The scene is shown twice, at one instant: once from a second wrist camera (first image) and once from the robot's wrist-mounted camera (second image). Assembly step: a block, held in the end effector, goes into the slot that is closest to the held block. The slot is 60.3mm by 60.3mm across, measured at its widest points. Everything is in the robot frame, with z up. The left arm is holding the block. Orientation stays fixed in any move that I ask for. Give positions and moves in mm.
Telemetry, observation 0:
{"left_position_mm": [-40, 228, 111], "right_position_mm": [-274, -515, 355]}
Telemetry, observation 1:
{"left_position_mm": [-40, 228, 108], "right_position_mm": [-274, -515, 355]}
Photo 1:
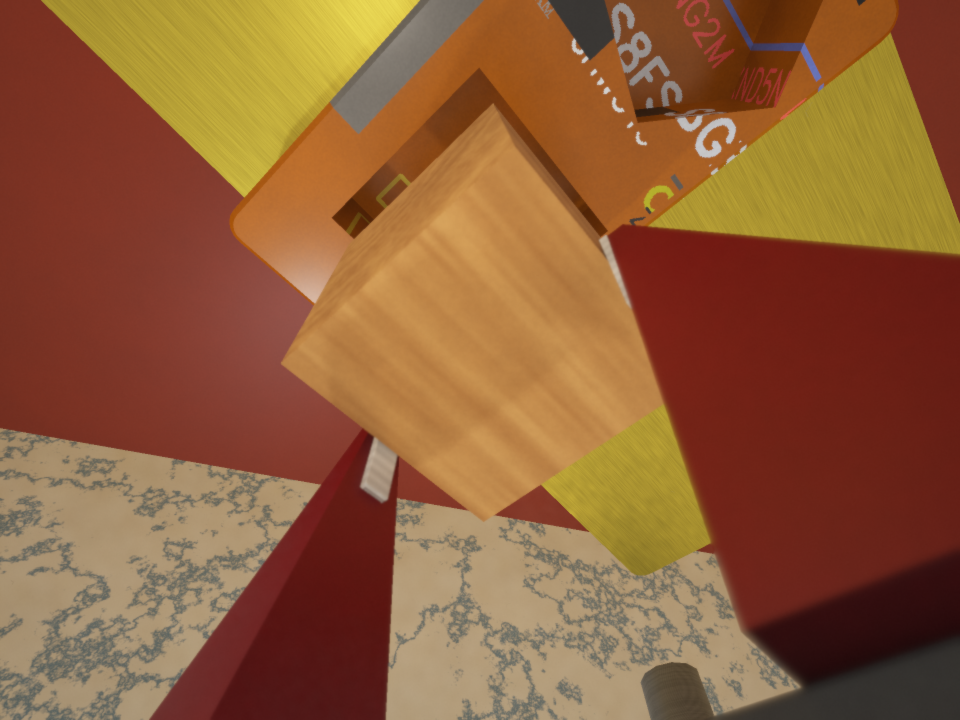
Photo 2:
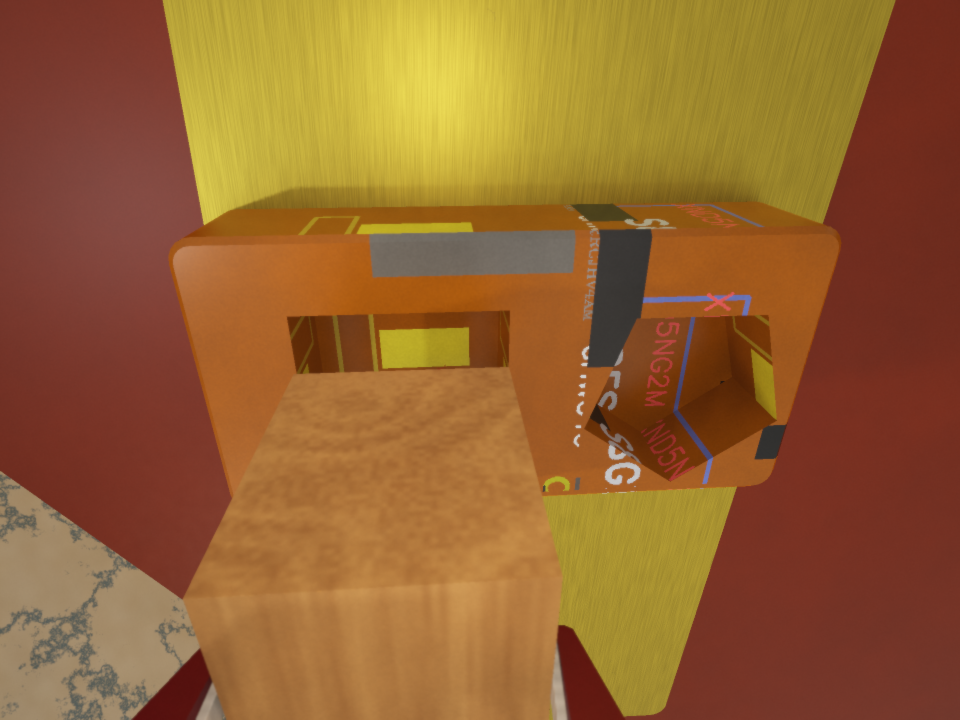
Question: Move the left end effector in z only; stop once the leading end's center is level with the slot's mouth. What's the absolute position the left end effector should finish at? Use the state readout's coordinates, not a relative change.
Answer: [-40, 228, 89]
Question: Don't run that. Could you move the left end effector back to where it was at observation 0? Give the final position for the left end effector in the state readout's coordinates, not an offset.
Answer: [-40, 228, 111]
